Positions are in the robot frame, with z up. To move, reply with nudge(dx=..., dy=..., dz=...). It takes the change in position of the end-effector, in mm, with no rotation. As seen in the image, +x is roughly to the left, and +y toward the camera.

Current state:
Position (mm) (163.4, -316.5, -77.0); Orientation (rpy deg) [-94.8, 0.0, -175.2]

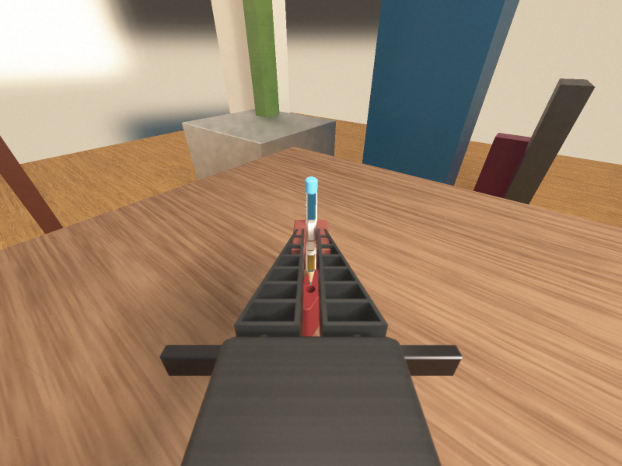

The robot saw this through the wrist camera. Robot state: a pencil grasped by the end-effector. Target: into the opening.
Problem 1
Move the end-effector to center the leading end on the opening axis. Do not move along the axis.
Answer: nudge(dx=0.0, dy=1.3, dz=0.0)
